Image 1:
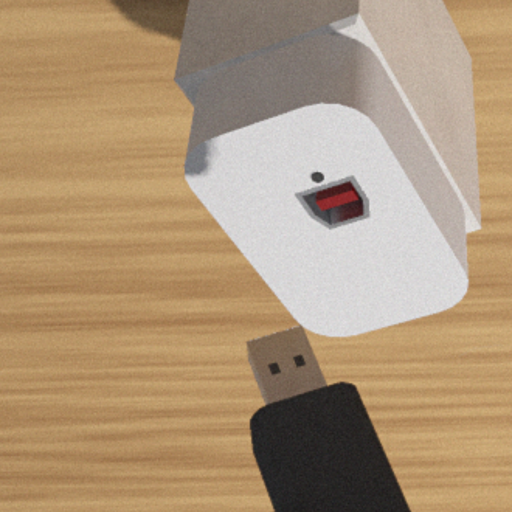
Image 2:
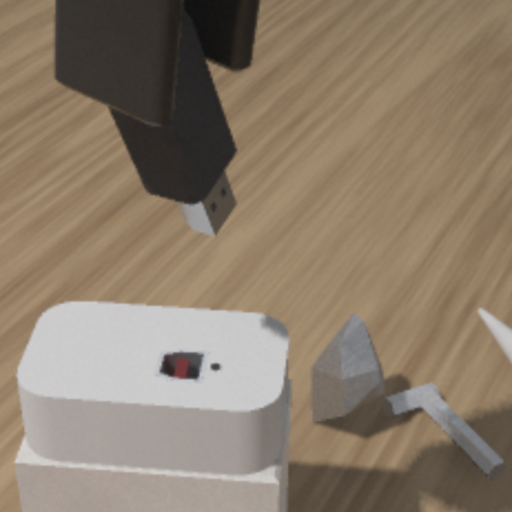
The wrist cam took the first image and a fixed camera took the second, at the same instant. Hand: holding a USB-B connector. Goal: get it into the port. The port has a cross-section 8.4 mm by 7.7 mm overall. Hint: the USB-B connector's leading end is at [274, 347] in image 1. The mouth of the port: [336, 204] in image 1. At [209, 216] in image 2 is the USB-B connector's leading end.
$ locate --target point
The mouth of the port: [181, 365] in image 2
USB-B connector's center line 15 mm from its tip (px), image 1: [310, 435]
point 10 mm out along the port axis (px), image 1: [334, 251]
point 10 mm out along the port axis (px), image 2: [180, 323]
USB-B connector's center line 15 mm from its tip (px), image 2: [186, 158]
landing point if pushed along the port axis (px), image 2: [211, 348]
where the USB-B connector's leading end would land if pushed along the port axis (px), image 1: [288, 193]
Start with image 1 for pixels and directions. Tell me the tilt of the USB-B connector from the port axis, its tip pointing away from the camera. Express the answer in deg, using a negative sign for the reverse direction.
-2
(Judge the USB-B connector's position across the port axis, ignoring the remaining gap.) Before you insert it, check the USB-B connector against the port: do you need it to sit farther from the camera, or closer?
Farther
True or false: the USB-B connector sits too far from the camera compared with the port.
False
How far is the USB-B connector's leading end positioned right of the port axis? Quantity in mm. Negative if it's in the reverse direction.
-7.6
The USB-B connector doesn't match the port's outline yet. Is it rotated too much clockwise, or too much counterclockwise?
It's rotated too much clockwise.
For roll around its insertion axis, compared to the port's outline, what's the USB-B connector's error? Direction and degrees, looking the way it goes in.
Clockwise 25°
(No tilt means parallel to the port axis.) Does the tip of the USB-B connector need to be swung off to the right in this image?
Yes.
